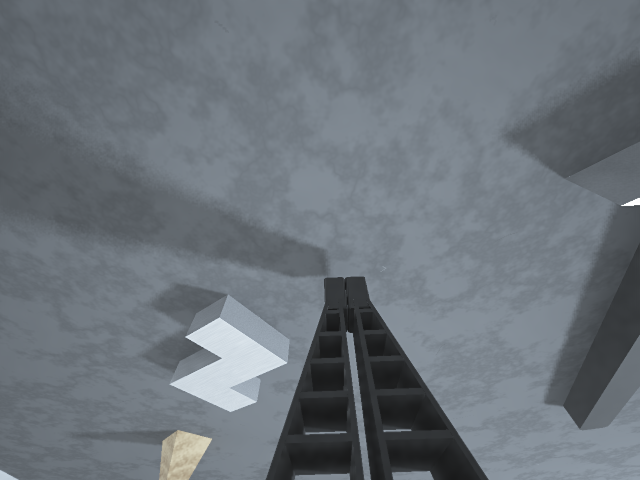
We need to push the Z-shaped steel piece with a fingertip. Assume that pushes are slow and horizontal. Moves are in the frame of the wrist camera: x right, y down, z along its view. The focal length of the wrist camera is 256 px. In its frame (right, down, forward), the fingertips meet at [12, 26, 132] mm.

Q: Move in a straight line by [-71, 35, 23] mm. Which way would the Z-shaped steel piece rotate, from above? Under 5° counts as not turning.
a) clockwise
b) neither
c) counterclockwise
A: c

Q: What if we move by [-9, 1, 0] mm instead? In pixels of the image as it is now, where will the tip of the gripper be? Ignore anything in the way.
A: [327, 292]

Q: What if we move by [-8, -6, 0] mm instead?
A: [327, 277]
